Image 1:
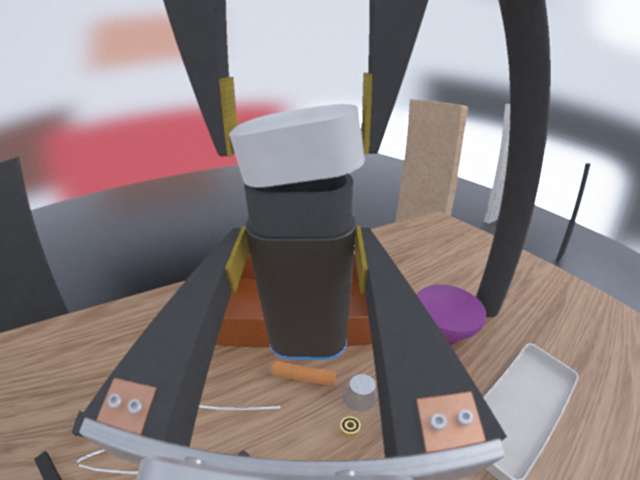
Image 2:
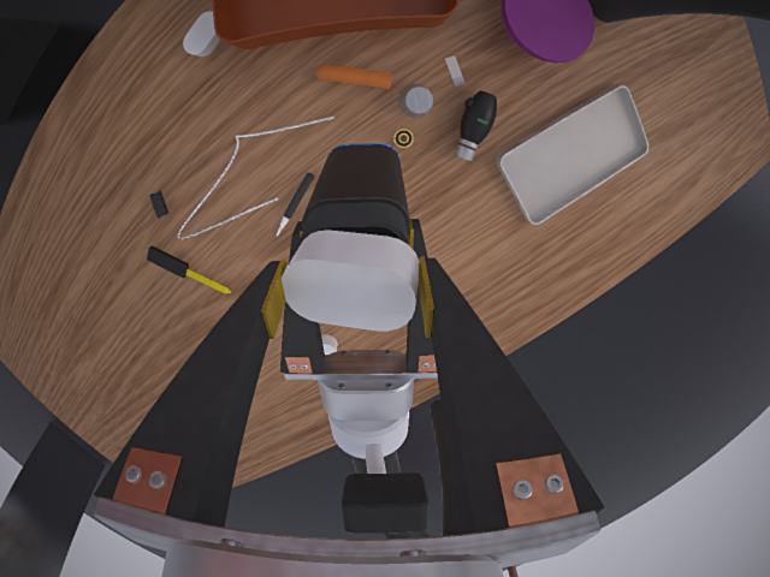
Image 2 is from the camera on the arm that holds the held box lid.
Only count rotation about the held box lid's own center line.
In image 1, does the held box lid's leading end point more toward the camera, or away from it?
Away
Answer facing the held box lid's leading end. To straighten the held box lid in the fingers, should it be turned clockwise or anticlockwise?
Clockwise
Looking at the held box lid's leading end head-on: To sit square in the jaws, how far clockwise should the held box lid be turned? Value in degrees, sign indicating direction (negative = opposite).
3
